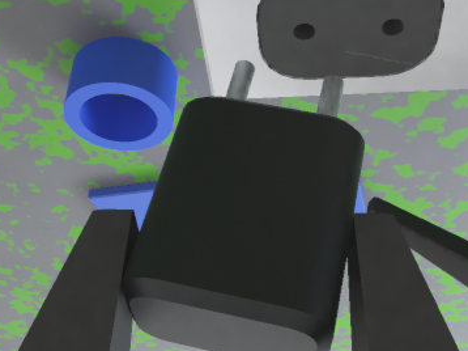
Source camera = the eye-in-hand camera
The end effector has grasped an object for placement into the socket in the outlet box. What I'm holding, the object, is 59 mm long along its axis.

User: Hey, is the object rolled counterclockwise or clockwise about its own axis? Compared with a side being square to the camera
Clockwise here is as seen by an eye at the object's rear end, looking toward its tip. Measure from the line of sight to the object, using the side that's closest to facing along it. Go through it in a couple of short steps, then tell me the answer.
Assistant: Across its tip, its midline runs from (236, 64) to (344, 82)
Square to the camera, that would run from (236, 59) to (342, 86)
So it's rolled about 7° counterclockwise
Answer: counterclockwise

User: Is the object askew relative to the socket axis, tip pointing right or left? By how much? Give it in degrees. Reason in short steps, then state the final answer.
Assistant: Tip at (289, 72)
50 mm back along its center line: (234, 286)
If it were straight, that would be at (295, 291)
The difference has a component of 60.0 px left
At about 5.79 px/mm, that's 60.0 / 5.79 = 10.4 mm
Its rear end leans asin(10.4 / 50) = 12° that way, so its tip points right
Answer: 12° right

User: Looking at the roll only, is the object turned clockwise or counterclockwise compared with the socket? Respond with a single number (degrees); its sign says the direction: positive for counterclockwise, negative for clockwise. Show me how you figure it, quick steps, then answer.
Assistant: Across its tip, its midline runs from (236, 64) to (344, 82)
Matched to the socket, that would run from (236, 67) to (344, 79)
So it's rolled about 5° clockwise
Answer: -5

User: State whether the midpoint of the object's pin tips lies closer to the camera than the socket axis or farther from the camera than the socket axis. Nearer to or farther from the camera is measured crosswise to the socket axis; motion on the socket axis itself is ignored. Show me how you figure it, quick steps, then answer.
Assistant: Tip at (289, 72), socket at (348, 29)
Gap along the axis ≈ 10.3 mm
Pushed straight in, it lands at (288, 38)
Its miss has a component of 3.6 px farther from the camera
Scale that way ≈ 3.29 px/mm
Offset = 3.6 / 3.29 = 1.1 mm
Answer: farther

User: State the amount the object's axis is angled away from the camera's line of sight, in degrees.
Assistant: 49

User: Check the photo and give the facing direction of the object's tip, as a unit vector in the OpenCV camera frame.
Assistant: [0.23, -0.80, 0.55]

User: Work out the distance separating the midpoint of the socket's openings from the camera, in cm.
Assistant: 15.7 cm
